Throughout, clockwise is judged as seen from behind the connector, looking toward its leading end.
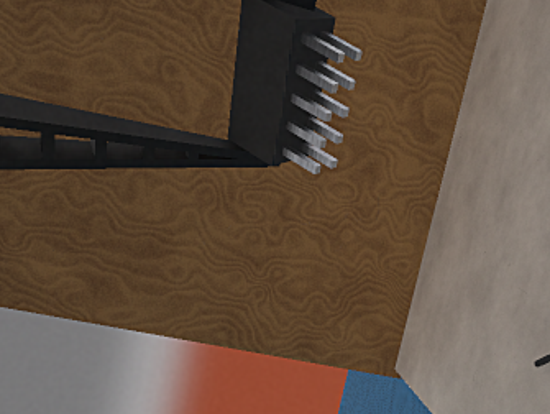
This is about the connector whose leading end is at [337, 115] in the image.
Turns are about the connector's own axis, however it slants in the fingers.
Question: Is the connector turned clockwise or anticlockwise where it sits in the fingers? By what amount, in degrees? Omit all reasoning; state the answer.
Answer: clockwise, 5°
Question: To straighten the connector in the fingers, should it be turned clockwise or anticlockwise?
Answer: anticlockwise
